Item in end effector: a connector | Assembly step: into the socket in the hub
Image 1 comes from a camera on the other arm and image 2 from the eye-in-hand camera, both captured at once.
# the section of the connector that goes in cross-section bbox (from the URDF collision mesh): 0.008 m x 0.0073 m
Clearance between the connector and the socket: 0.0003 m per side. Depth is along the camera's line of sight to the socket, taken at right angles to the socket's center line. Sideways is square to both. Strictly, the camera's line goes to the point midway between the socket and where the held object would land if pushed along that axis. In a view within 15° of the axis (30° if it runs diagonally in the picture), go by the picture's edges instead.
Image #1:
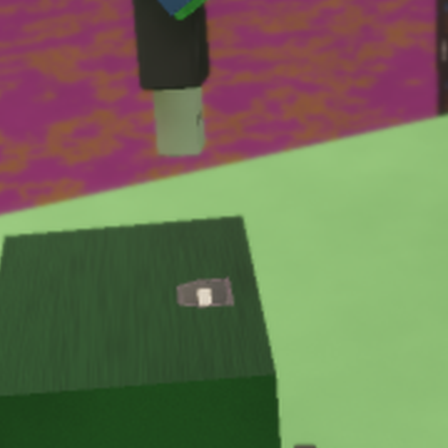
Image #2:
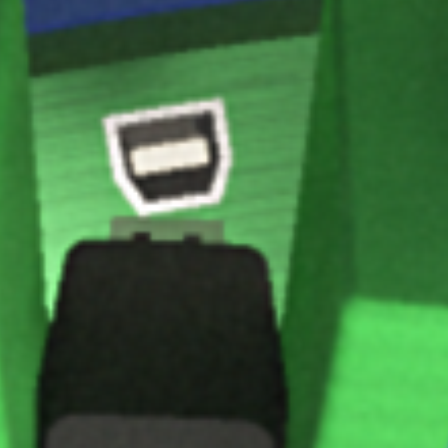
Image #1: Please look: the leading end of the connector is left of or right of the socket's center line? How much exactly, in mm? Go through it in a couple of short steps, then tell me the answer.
Leading end at [181, 151], socket at [204, 293]
Gap along the axis ≈ 25.4 mm
Pushed straight in, it lands at [192, 282]
Its miss has a component of 10.9 px left
Scale that way ≈ 5.65 px/mm
Offset = 10.9 / 5.65 = 1.9 mm
So: 1.9 mm left
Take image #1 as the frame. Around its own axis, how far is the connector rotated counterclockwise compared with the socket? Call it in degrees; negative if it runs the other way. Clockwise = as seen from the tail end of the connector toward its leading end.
-10
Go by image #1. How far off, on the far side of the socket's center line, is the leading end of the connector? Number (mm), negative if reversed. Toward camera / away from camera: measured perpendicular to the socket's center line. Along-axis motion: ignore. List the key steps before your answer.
Image #1: leading end at [181, 151], socket at [204, 293]
Image #2: leading end at [166, 262], socket at [171, 158]
Let g be the gap along the axis, d the offset away from image #1's camera, and s the offset to the right in image #1
s ≈ -1.9 mm
In image #1 it looks 24.6 mm out along the axis: 0.89 g + 0.46 d = 24.6
In image #2 it looks -5.0 mm across the axis (right is positive): -0.89 d + 0.45 s = -5.0
Solving: g = 25.2 mm, d = 4.7 mm
So: +4.7
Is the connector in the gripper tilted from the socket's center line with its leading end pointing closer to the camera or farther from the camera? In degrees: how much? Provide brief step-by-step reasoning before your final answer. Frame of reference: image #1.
Leading end at [181, 151]
20 mm back along its center line: [172, 36]
If it were straight, that would be at [172, 40]
The difference has a component of 5.5 px farther from the camera
At about 1.73 px/mm, that's 5.5 / 1.73 = 3.2 mm
Its tail end leans asin(3.2 / 20) = 9° that way, so its leading end points closer to the camera
So: 9° closer
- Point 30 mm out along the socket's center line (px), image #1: [191, 134]
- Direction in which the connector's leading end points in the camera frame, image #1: [0.09, 0.98, 0.20]
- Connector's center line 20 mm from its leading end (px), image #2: [163, 351]
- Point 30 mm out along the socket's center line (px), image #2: [237, 245]
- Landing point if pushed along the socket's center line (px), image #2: [121, 186]
